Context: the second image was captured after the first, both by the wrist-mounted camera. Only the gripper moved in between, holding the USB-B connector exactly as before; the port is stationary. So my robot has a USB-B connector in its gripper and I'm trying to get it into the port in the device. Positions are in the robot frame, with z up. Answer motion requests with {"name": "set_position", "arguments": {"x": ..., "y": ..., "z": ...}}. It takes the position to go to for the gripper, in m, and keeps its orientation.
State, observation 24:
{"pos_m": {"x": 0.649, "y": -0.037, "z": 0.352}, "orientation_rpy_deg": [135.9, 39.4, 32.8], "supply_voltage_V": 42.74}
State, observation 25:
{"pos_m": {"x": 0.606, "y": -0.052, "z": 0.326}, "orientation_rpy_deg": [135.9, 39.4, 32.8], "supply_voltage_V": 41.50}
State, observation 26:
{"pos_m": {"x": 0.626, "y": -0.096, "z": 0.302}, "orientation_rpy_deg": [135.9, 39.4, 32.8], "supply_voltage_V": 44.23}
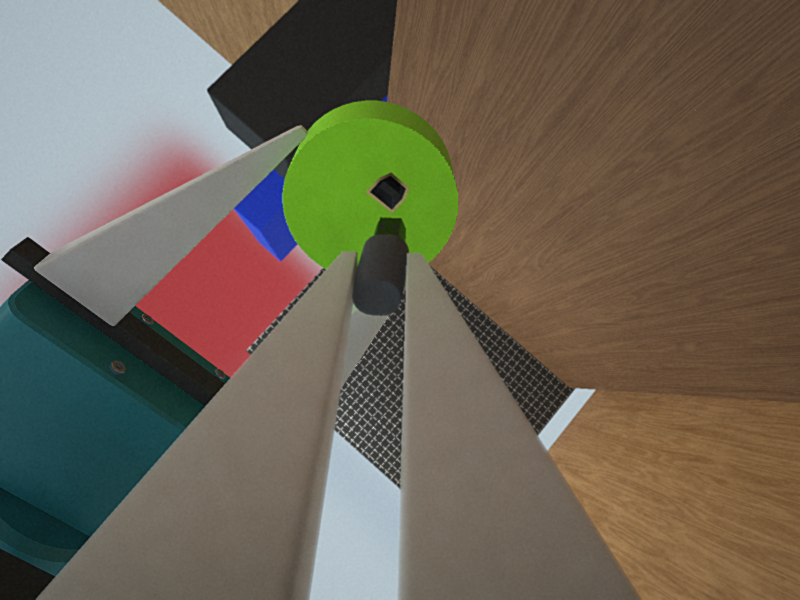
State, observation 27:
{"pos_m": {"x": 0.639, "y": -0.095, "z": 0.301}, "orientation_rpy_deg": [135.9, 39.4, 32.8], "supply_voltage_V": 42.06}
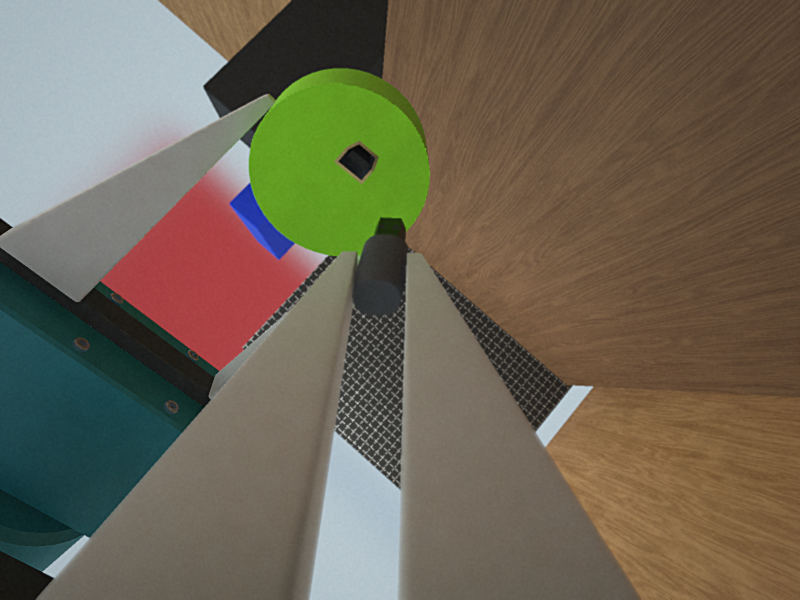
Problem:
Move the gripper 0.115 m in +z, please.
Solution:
{"name": "set_position", "arguments": {"x": 0.639, "y": -0.095, "z": 0.416}}
